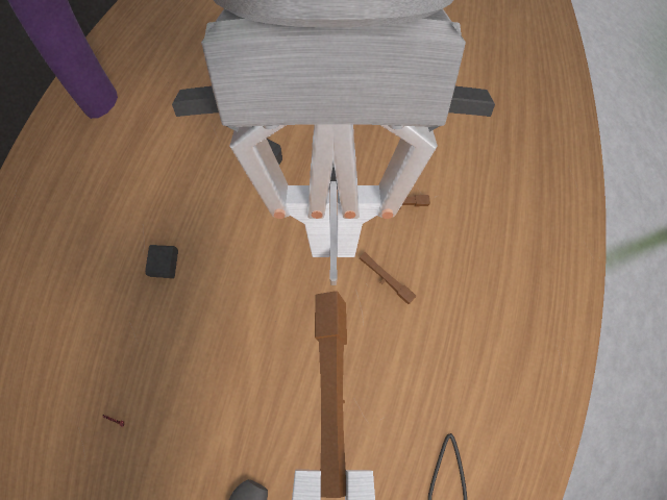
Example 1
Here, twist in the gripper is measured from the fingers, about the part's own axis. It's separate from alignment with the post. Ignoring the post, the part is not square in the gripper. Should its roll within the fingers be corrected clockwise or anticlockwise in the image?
Clockwise
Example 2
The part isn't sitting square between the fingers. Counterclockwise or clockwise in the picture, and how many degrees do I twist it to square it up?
Clockwise, 22°
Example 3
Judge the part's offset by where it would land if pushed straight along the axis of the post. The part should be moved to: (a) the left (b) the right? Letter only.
b
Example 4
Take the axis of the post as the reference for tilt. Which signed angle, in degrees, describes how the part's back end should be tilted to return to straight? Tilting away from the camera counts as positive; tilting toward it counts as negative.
+2°
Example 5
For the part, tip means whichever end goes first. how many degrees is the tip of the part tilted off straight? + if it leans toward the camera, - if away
-2°
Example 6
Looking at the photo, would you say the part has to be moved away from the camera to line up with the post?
Yes
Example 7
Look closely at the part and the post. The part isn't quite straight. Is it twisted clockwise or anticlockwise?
anticlockwise
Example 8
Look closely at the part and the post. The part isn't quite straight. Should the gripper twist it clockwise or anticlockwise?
clockwise
